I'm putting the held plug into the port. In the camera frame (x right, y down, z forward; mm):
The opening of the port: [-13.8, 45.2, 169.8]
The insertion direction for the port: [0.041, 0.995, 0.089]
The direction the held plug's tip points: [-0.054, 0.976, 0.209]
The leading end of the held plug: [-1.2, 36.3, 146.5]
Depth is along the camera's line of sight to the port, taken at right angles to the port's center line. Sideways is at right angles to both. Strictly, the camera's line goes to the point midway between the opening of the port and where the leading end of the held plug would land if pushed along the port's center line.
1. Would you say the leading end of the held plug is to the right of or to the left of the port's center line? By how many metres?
right, 0.0115 m
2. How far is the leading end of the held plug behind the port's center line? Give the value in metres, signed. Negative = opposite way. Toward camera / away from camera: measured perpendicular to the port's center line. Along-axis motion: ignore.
-0.0232
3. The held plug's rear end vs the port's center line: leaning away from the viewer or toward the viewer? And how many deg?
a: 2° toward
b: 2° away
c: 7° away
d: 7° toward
d
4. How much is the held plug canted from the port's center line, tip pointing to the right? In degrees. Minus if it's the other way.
-5
